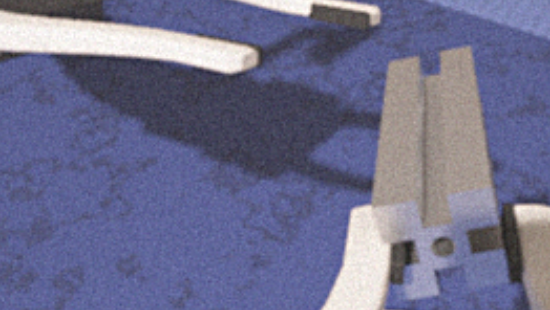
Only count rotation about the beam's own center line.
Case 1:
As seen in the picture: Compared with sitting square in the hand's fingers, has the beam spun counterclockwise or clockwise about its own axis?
Counterclockwise

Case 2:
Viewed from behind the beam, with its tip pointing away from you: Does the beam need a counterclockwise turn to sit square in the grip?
No

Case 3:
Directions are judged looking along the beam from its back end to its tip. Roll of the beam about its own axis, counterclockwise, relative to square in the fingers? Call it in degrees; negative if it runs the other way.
12

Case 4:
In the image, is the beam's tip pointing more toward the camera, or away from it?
Away
